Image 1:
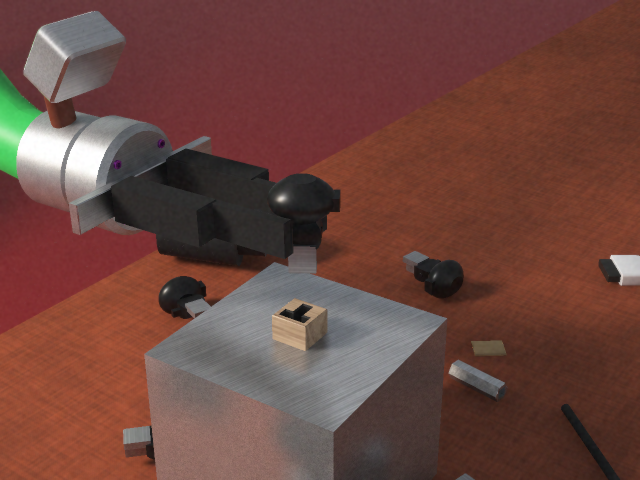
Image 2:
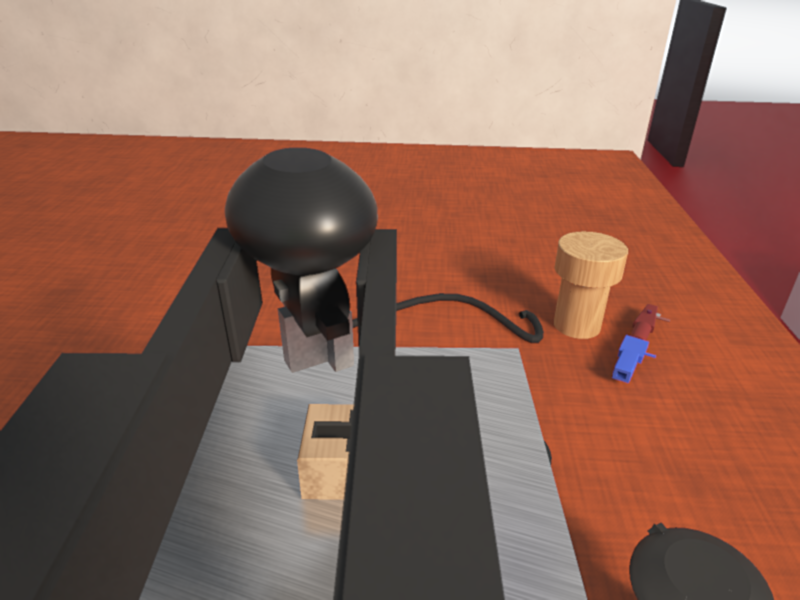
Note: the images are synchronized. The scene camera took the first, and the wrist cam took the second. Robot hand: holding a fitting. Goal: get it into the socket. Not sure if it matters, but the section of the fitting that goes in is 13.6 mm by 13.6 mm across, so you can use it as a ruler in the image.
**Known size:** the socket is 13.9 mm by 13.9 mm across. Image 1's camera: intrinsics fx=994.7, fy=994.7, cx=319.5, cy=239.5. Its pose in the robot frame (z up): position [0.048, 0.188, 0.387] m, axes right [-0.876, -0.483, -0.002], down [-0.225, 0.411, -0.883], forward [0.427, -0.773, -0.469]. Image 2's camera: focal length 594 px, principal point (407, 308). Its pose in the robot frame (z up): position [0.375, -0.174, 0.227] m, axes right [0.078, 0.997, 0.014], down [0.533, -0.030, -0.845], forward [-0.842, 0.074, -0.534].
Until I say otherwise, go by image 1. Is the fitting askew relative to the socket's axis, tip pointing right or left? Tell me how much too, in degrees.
right, 0.8°
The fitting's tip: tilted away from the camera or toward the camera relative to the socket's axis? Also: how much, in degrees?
toward, 0.7°
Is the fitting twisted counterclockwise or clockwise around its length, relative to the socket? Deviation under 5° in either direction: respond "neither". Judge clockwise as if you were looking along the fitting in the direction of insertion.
counterclockwise
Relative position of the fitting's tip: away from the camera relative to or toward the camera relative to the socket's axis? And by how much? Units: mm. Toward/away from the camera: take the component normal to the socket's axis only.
away, 4.8 mm
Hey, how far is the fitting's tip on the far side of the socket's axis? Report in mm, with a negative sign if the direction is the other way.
4.8
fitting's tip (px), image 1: (303, 267)
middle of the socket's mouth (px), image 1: (299, 311)
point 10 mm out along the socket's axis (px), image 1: (299, 294)
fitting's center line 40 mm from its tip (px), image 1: (301, 194)
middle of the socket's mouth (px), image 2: (342, 429)
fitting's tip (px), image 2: (315, 359)
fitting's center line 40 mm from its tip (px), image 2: (300, 199)
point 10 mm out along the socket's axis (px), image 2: (340, 400)
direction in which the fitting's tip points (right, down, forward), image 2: [-0.01, 0.84, 0.55]
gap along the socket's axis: 23.2 mm
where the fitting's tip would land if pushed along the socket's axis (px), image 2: (321, 432)
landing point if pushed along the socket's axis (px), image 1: (304, 306)
